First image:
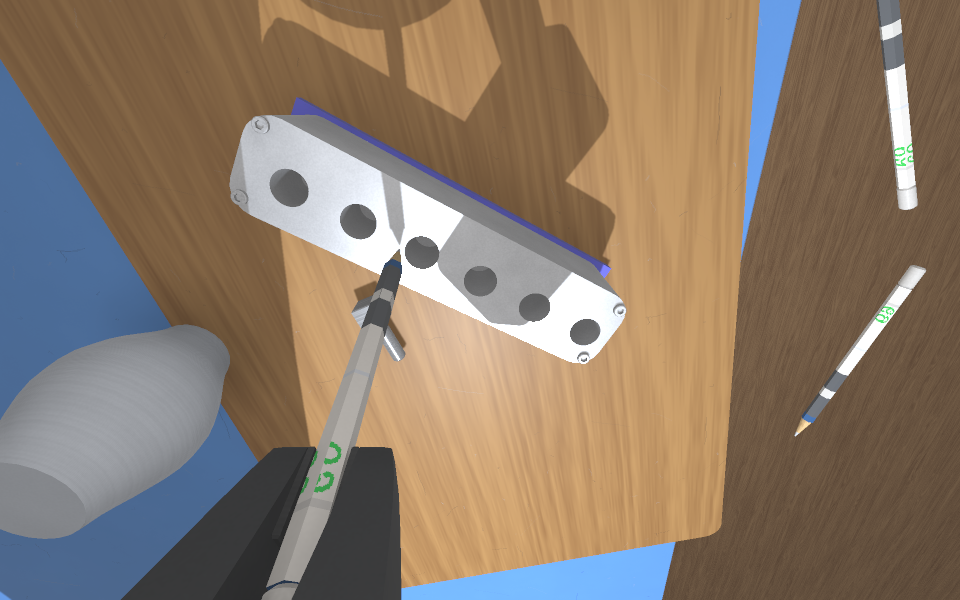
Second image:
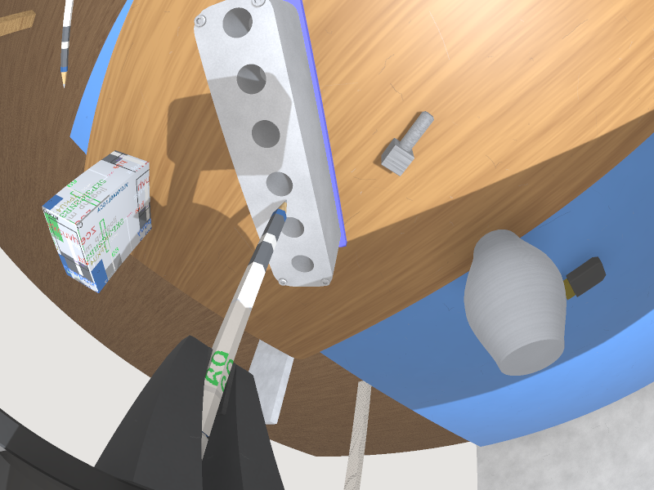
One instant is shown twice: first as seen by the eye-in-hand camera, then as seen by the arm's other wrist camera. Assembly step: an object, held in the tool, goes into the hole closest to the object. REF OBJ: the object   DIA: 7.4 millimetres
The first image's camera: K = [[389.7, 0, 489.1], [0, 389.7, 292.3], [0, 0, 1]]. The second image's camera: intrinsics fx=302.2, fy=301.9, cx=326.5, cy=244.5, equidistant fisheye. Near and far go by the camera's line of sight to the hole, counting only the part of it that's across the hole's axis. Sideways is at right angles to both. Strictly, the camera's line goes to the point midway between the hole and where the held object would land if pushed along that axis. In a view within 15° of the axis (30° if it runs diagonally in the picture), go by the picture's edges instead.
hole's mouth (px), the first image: (421, 252)
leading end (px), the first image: (399, 249)
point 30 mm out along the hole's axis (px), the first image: (412, 279)
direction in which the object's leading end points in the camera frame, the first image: [-0.06, -0.52, 0.85]
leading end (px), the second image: (286, 200)
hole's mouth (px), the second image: (279, 184)
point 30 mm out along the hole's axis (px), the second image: (261, 214)
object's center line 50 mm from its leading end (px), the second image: (262, 254)
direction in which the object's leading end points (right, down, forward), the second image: [0.09, -0.57, 0.82]
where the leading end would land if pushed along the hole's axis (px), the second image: (287, 198)
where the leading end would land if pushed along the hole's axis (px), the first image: (400, 248)
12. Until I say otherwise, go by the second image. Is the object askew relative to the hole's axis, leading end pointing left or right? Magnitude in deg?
left, 1°
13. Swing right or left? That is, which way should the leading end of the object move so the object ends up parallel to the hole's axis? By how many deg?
right, 1°
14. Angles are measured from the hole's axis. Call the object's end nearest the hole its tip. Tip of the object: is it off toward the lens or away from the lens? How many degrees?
Away from the lens, 6°
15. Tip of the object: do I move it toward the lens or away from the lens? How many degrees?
Toward the lens, 6°
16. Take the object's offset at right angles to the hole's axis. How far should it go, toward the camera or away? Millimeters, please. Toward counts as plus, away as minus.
+5.6 mm
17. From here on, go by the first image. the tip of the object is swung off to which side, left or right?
left
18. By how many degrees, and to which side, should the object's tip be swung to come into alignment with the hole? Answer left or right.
4 degrees, right
